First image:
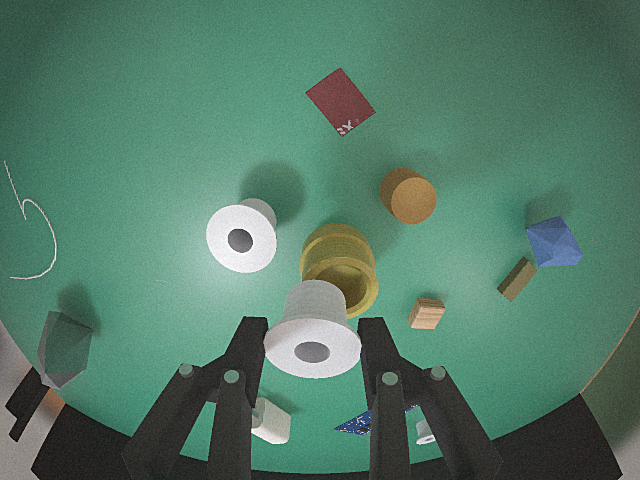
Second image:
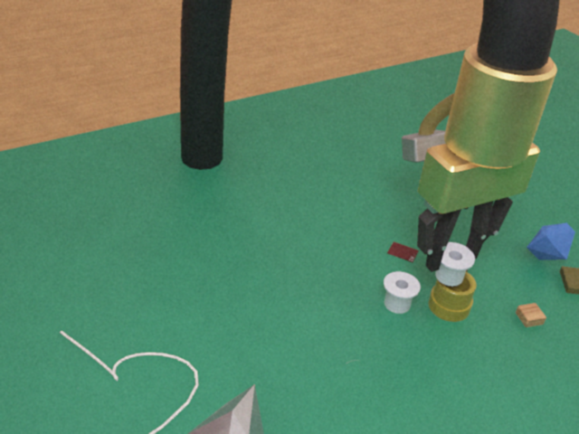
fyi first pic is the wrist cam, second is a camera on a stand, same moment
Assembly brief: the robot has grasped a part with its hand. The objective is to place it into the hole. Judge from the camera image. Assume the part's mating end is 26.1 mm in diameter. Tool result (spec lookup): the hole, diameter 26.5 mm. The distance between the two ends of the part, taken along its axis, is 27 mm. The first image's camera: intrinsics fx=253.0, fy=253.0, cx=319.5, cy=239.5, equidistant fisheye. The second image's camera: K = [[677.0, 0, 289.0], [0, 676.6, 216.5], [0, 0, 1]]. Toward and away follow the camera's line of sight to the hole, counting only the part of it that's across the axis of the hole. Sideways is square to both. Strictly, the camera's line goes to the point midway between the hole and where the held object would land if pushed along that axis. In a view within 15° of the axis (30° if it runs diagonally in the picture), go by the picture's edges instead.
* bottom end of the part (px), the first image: (315, 303)
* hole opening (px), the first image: (339, 291)
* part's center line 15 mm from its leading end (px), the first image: (313, 328)
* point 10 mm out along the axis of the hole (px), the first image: (341, 305)
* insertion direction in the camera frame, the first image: [0.01, -0.42, 0.91]
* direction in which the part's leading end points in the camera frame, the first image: [0.03, -0.45, 0.89]
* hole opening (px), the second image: (456, 280)
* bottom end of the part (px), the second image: (449, 275)
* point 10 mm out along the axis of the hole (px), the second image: (459, 273)
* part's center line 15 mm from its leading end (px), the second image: (452, 264)
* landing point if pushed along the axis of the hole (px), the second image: (446, 283)
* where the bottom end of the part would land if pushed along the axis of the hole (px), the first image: (315, 290)

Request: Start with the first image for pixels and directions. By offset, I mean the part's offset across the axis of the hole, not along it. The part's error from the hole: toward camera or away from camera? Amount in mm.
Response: Toward camera, 1.3 mm.

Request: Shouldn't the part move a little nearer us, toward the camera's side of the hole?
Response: No

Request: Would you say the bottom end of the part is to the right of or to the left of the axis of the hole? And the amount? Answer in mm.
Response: left, 11.1 mm

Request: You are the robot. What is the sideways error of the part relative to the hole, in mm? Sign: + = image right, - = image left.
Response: -11.1 mm
